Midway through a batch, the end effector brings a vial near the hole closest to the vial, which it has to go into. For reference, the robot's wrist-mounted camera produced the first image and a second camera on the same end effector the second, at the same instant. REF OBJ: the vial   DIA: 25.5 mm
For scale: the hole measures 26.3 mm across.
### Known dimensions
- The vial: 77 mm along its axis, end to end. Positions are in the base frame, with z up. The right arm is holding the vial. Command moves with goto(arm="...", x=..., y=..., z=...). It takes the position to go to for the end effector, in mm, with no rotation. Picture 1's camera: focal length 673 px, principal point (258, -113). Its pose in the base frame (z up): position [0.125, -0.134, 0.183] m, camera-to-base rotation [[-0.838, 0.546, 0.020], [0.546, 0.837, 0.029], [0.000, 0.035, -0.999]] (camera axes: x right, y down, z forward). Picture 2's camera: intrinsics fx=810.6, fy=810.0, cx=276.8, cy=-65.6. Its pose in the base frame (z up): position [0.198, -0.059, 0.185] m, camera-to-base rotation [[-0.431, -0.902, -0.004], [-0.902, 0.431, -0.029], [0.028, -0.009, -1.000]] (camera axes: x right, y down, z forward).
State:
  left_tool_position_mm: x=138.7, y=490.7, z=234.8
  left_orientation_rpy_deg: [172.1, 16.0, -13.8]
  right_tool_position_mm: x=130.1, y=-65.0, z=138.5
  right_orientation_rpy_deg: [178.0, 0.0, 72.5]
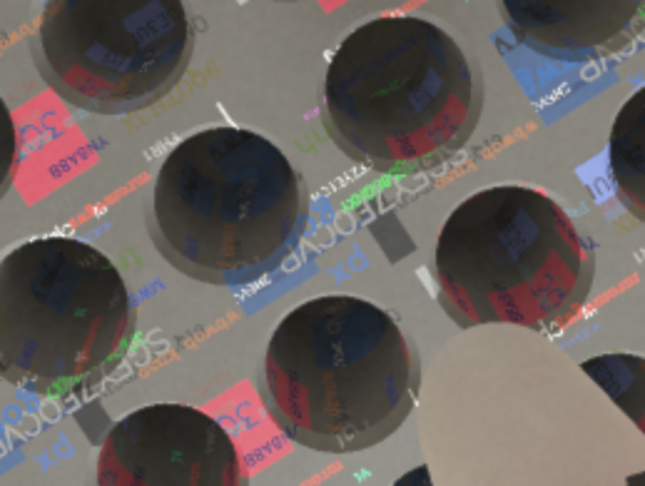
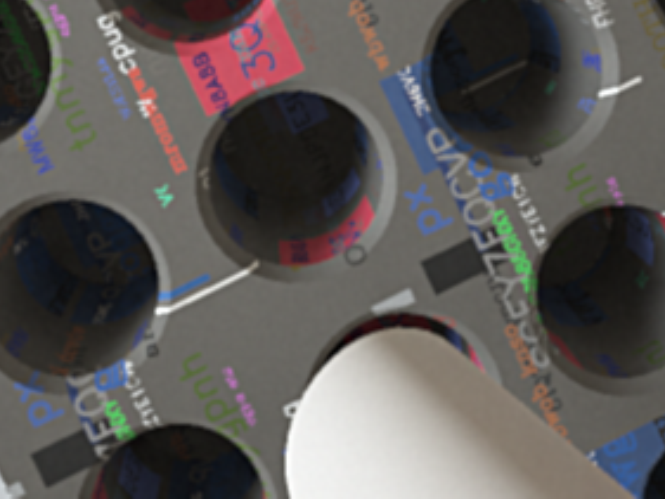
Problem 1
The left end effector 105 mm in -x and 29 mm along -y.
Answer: goto(arm="left", x=33.7, y=461.7, z=234.8)
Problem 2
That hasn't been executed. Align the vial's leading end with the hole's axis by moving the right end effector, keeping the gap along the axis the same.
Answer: goto(arm="right", x=117.3, y=-66.4, z=138.5)
